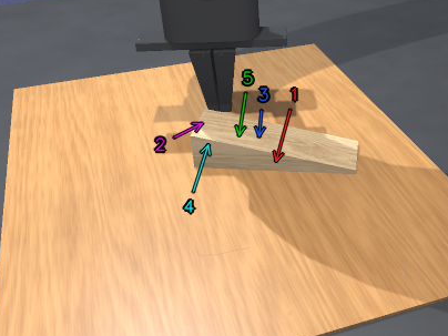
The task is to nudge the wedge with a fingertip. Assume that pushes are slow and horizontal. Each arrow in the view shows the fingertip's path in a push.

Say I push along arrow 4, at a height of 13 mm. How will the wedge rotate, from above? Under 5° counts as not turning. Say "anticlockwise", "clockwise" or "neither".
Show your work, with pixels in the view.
The push goes from (193, 191) to (208, 145).
In the view, it goes mostly up.
The center of mass is at (257, 144). Projected to the push's height, it's at (257, 138).
The push's line passes left of the center of mass.
Pushing up, left of the center of mass, turns it clockwise.
Answer: clockwise
